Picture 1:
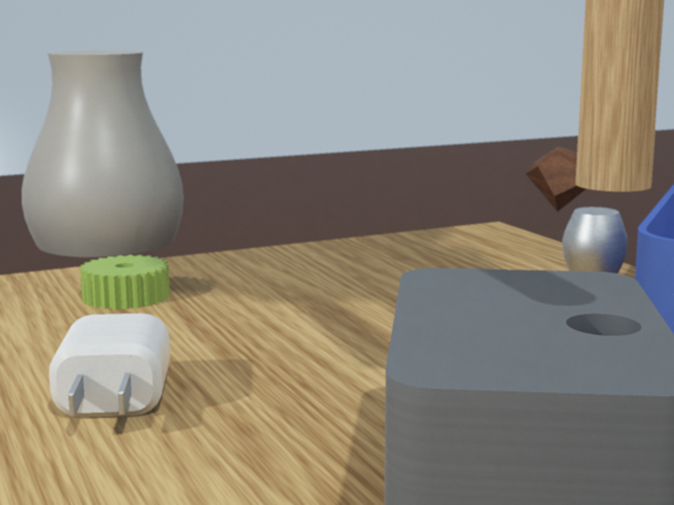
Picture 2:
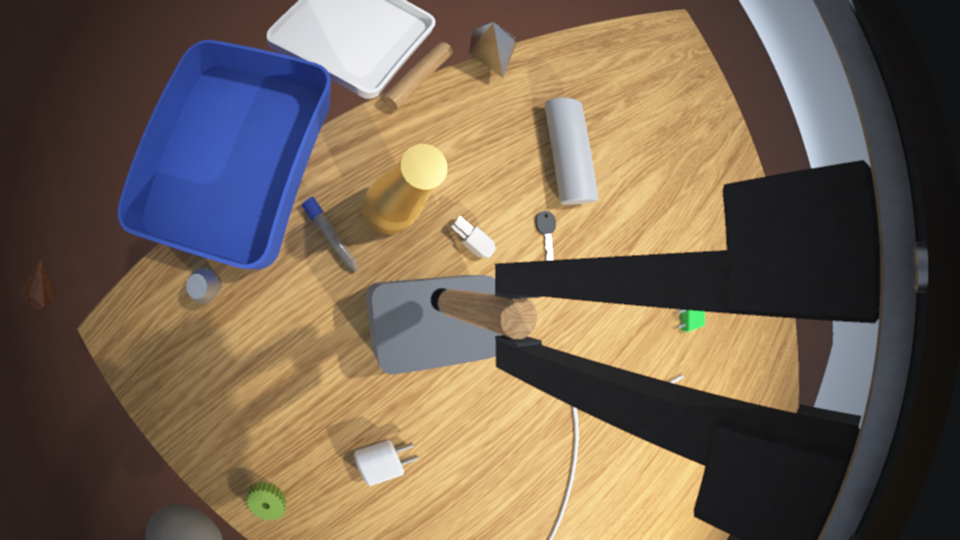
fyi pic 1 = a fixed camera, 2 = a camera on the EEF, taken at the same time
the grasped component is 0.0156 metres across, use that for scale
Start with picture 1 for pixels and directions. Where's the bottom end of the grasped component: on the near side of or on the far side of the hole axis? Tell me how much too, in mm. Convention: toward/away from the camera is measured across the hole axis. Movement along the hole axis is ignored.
Far side, 3.8 mm
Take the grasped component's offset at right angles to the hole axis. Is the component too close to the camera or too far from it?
Too far
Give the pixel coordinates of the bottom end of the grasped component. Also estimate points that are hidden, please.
(613, 185)
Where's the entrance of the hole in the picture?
(603, 324)
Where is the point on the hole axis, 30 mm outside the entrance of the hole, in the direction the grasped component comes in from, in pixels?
(611, 187)
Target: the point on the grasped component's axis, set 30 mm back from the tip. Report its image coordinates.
(621, 41)
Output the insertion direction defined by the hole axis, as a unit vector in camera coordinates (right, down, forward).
[0.00, 0.97, 0.23]
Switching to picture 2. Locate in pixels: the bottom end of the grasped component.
(451, 302)
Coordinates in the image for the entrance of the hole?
(442, 299)
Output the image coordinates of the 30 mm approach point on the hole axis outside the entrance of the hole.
(457, 303)
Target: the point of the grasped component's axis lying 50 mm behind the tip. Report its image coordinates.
(487, 311)
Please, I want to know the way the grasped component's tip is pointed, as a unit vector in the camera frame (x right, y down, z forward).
[-0.40, 0.01, 0.92]
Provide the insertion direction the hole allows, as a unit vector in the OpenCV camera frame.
[-0.40, 0.01, 0.92]
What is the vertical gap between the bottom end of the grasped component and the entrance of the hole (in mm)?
29.9 mm
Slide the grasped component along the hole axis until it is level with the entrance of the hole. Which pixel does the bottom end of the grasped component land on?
(436, 299)
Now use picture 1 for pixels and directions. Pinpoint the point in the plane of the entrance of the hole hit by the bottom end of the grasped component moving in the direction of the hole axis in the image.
(605, 319)
